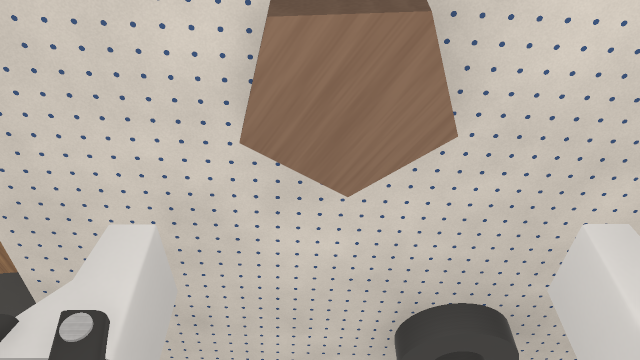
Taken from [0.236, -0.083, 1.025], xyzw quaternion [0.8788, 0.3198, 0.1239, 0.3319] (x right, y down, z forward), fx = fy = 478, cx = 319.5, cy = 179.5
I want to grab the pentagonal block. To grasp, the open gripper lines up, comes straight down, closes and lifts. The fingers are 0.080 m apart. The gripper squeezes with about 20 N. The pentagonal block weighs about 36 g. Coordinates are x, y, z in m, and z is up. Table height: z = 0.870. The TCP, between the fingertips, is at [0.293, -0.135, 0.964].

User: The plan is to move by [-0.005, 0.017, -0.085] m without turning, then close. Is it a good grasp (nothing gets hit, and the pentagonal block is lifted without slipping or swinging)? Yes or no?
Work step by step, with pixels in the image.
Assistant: Open fingertips: [244, 13] and [499, 13]
Their height above the table: 0.009 m
Way in: clear.
The fingers overlap it by 0.005 m from their tips.
Width at the pads: 0.056 m
Once gripped, the pads press on it about 20° from head-on.
Weight: about 36 g
Center of mass: [347, 99], 0.029 m horizontally from the middle of where it's gripped
The pads can hold that.
Answer: Yes

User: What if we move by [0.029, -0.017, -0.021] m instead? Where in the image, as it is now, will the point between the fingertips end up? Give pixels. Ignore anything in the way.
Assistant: [394, 274]

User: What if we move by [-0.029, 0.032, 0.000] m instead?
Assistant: [373, 68]
